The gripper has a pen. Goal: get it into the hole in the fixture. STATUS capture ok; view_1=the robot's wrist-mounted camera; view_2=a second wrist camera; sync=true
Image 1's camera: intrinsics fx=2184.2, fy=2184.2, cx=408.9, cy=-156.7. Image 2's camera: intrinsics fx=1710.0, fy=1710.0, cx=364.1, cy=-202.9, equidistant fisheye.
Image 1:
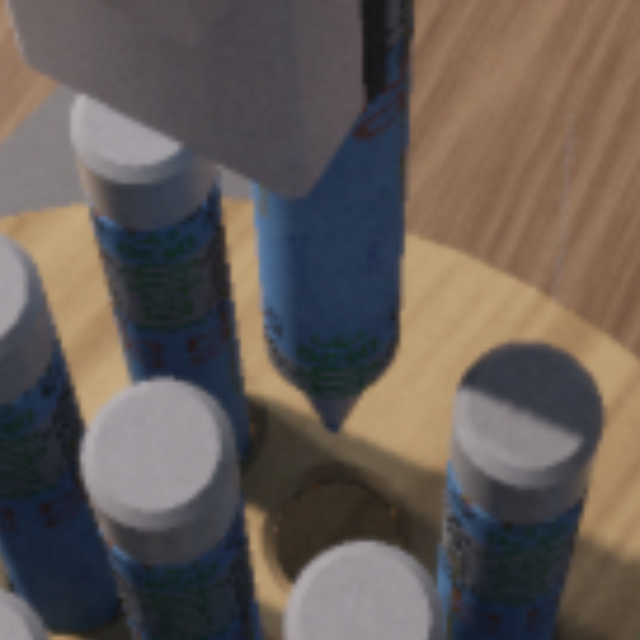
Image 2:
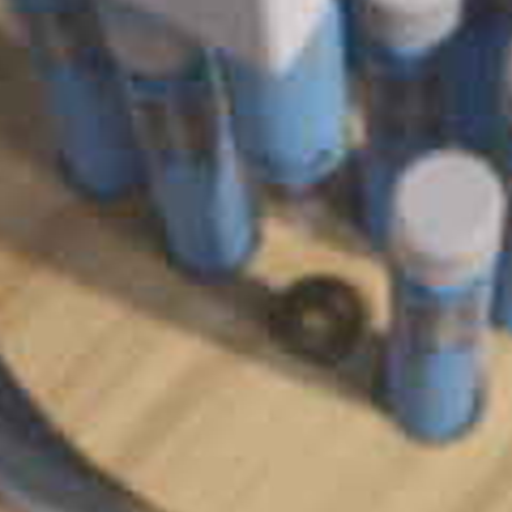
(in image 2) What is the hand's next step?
It's lined up and straight, so slide it straight in.

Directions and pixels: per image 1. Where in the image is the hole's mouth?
(336, 536)

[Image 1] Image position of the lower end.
(334, 428)

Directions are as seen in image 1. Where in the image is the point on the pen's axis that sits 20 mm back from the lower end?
(332, 336)

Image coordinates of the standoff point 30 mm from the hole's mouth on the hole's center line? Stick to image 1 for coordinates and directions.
(333, 427)

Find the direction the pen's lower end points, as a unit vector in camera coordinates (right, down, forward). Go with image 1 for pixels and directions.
[-0.02, 0.58, 0.82]

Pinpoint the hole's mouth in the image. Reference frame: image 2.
(318, 310)

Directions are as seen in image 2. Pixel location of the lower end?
(306, 228)

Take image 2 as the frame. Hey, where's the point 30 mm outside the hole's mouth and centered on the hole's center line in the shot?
(307, 226)

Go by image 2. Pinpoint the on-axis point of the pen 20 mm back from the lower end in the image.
(296, 159)

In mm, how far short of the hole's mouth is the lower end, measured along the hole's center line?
29.7 mm

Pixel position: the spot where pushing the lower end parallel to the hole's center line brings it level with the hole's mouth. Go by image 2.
(317, 311)

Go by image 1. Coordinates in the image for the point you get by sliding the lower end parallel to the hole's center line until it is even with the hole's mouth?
(338, 535)

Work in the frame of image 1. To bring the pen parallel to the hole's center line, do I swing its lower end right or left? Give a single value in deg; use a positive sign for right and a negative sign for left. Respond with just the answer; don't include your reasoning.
0
